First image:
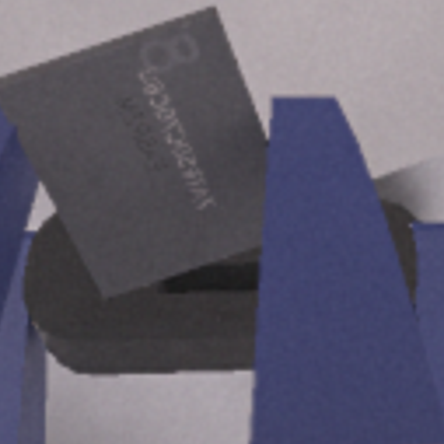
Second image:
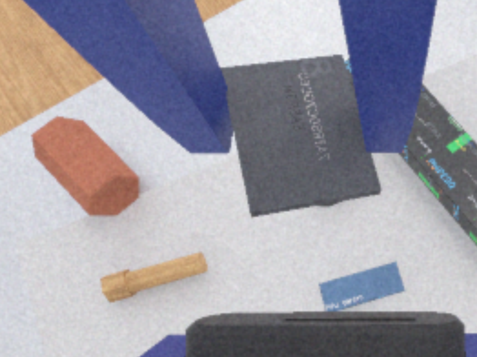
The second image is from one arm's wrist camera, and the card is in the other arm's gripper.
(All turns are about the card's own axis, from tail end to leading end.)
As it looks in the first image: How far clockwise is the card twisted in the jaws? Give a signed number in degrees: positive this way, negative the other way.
-9

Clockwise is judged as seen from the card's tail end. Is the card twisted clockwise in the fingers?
no
